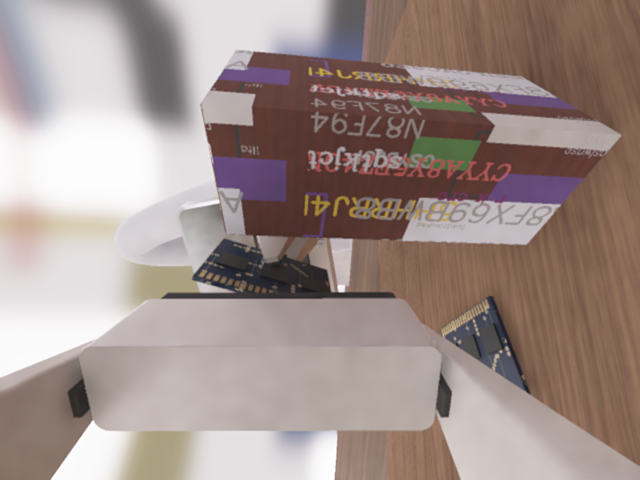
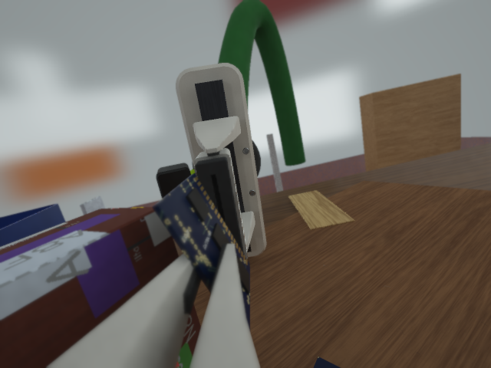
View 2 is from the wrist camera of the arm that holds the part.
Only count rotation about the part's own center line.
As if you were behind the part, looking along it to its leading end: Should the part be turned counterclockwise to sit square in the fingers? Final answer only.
no
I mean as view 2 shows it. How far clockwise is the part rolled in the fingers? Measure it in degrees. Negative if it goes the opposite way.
-29
